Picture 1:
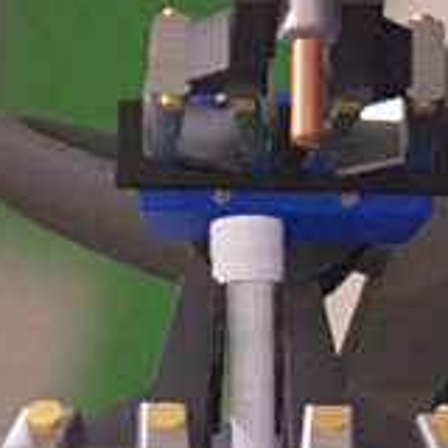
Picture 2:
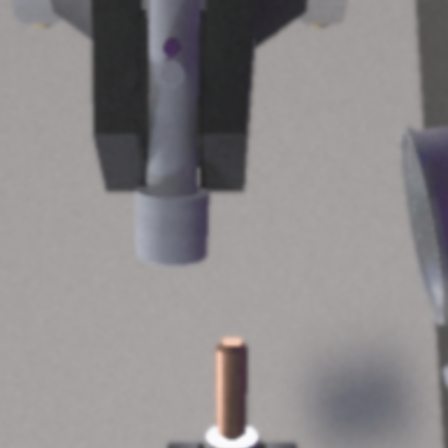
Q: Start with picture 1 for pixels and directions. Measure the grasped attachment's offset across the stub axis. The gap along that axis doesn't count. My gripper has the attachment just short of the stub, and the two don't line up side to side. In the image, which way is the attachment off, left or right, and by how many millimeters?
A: Left, 10 mm

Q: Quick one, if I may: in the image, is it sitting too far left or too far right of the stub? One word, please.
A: left

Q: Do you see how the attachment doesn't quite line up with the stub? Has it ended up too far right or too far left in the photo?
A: It's ended up too far left.

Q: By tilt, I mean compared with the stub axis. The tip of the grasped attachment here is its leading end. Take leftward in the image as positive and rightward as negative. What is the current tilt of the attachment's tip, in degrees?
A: 3°

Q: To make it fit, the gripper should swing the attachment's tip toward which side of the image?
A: Right

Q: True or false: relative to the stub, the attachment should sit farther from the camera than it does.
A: True

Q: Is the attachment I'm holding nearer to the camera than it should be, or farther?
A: It's nearer than it should be.
